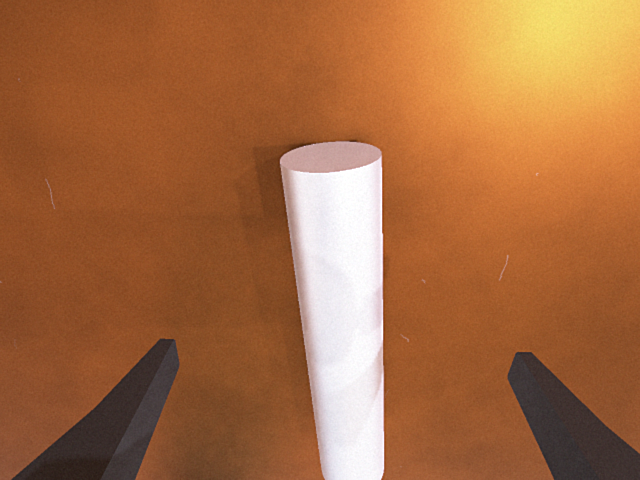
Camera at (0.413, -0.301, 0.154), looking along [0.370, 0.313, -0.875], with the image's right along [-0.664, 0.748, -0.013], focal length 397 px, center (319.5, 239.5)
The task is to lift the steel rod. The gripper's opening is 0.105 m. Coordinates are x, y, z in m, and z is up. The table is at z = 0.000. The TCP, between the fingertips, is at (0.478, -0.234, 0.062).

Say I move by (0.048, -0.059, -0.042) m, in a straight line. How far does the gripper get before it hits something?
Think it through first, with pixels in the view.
Path of the gripper's tip: (344, 357) to (153, 273)
Height above the table: 0.062 m to 0.020 m
After 0.057 m, a finger hits the steel rod at (348, 313).
Answer: About 0.057 m

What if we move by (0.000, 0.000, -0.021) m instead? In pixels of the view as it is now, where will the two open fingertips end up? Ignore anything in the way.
(197, 309) and (488, 320)

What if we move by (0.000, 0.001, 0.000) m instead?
(180, 353) and (513, 365)
